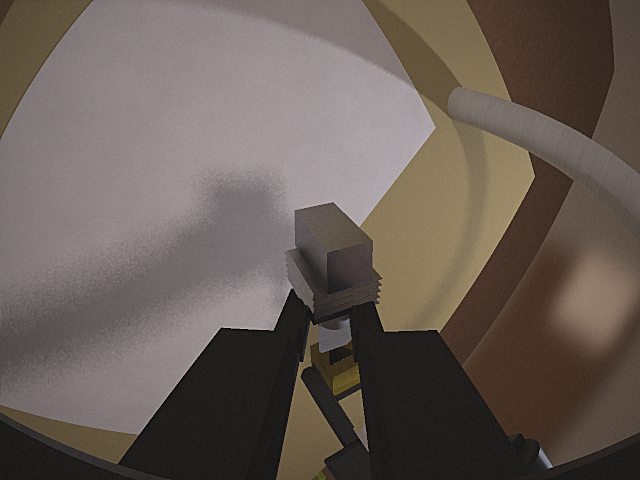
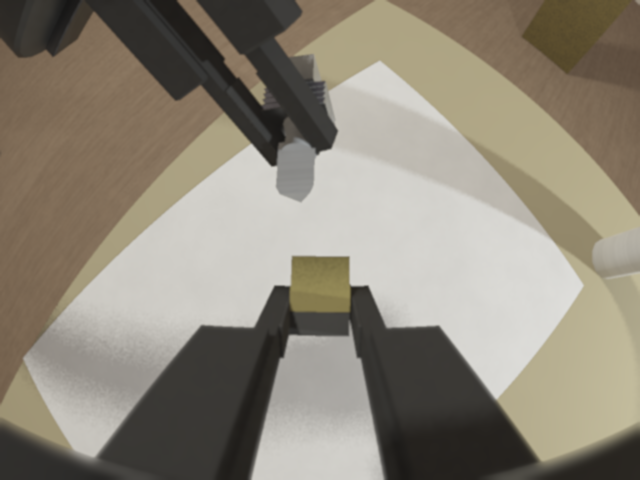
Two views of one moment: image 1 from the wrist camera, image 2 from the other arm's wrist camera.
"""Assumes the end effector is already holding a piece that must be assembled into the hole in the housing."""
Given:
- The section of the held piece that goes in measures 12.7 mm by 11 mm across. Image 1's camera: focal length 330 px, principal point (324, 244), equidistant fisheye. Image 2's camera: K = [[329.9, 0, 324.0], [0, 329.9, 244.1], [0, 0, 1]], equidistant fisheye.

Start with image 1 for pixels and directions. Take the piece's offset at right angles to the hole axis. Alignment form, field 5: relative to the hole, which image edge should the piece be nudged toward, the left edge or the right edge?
Right edge
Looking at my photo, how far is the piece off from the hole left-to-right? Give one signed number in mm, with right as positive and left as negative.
-3.0 mm
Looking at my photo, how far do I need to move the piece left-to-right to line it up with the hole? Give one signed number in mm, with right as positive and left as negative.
+3.0 mm
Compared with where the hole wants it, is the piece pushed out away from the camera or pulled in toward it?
Pulled in
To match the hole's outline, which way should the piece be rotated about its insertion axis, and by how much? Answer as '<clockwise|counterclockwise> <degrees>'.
counterclockwise 7.3
